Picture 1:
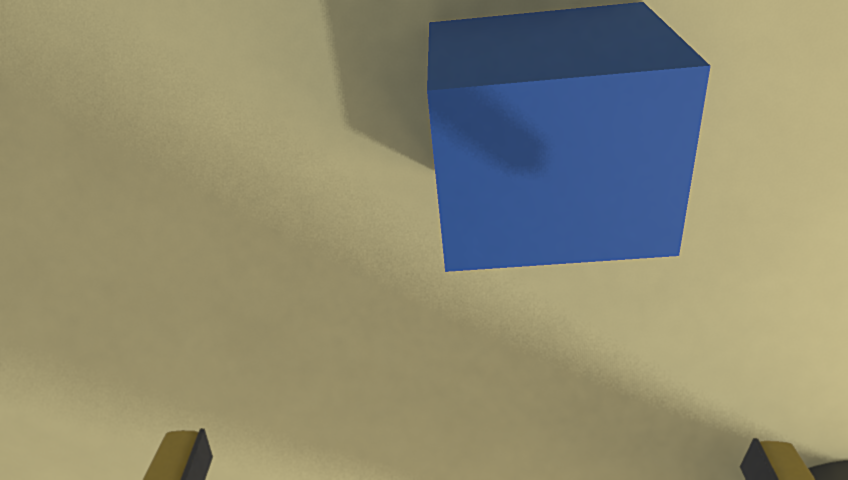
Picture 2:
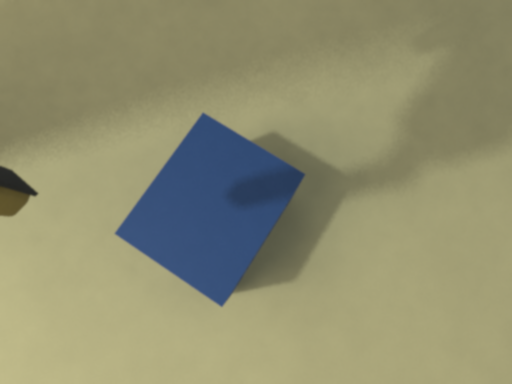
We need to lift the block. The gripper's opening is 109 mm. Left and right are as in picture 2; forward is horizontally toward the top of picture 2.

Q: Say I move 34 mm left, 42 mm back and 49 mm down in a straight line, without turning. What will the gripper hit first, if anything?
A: Nothing
